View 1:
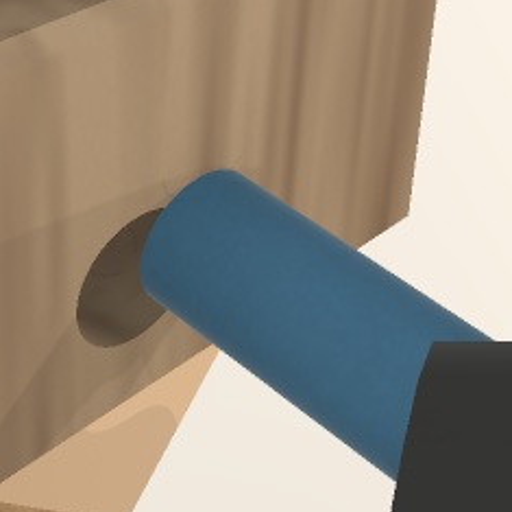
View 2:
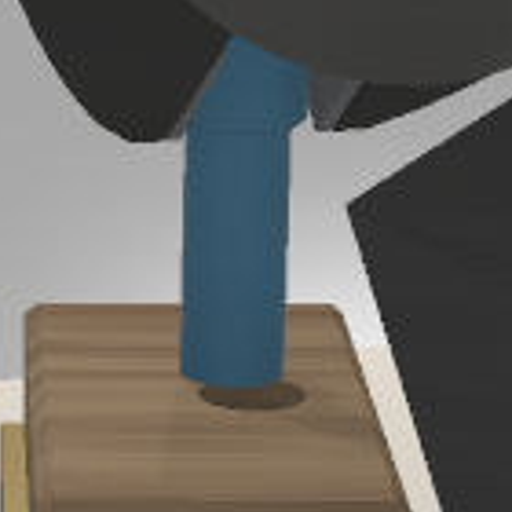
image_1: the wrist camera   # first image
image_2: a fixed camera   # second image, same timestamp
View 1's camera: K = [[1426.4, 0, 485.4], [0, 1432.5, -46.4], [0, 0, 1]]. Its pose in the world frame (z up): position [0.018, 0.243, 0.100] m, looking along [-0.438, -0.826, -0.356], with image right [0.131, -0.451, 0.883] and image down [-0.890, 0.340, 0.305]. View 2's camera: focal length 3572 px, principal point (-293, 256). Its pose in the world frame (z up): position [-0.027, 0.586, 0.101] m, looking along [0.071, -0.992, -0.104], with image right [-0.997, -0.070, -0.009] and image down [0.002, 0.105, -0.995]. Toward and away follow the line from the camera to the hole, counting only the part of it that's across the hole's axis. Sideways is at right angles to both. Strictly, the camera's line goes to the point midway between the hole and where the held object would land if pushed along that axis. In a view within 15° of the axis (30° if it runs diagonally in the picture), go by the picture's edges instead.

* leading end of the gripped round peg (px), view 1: (198, 236)
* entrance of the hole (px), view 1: (138, 277)
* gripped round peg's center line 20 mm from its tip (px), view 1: (374, 359)
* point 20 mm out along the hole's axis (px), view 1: (317, 404)
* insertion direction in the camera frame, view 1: [-0.79, -0.36, 0.50]
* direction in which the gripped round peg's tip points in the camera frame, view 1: [-0.78, -0.37, 0.51]
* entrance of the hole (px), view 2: (252, 394)
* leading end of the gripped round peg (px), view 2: (231, 370)
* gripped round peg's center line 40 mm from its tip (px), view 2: (240, 42)
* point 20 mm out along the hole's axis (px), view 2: (255, 229)
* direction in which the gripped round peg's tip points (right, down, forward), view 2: [0.02, 0.95, 0.30]
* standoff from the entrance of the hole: 1.2 mm
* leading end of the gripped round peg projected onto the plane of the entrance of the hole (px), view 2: (231, 379)
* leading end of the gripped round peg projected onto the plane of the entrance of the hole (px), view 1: (189, 229)
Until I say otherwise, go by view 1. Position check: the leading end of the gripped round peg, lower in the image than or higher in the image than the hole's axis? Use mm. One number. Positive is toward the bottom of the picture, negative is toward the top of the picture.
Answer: -5.4
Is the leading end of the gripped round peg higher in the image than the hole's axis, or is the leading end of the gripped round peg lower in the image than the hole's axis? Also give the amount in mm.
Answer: higher, 5.4 mm
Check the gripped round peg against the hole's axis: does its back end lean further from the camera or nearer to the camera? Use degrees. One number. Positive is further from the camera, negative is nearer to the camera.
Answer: -1
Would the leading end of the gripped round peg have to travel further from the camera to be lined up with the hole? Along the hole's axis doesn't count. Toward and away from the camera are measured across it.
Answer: no
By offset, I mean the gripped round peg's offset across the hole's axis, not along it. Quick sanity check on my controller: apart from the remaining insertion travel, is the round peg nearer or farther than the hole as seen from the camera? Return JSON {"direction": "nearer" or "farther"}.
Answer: {"direction": "farther"}
